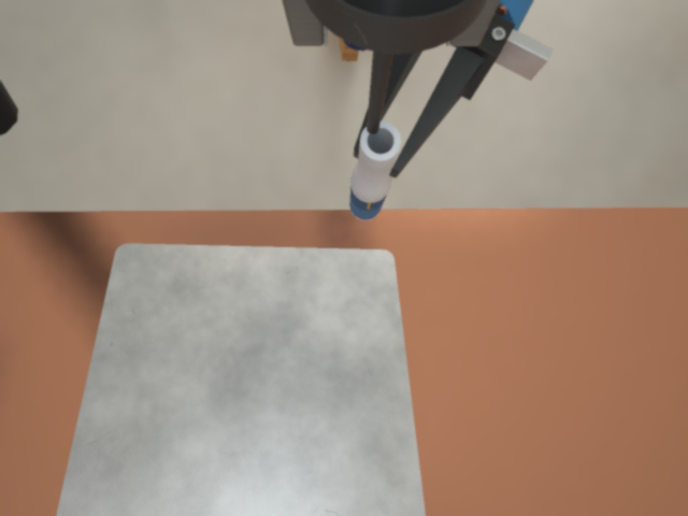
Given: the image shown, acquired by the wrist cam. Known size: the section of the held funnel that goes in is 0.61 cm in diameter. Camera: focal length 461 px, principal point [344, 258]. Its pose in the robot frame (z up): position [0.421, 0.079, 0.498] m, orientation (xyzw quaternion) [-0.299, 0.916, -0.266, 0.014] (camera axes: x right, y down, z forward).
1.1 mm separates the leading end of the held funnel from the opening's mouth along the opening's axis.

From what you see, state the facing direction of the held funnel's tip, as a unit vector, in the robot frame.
[0.08, -0.33, -0.94]
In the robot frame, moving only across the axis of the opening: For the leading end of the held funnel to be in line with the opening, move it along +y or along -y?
+y
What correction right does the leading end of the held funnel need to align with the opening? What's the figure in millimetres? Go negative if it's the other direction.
3.9
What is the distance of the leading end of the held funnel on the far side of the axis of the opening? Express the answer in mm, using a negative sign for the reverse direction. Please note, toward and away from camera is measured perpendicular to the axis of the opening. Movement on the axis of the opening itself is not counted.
3.8
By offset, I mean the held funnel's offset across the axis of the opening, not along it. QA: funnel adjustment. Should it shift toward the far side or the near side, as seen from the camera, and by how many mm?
Near side, 3.8 mm
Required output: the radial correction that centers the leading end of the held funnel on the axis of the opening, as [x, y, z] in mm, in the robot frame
[-5.0, 1.5, -1.5]
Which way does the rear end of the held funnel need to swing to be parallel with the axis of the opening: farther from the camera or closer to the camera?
closer
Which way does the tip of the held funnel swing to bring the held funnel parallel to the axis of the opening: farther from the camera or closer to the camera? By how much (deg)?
7 degrees farther
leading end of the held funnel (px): [372, 128]
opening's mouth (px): [380, 140]
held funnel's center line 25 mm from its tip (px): [377, 92]
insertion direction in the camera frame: [0.00, 0.08, 1.00]
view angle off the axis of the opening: 19 degrees
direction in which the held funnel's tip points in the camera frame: [-0.01, 0.20, 0.98]
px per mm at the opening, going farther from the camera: 2.5
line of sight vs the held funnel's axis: 28 degrees
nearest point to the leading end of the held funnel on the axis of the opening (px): [380, 139]
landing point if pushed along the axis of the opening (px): [372, 129]
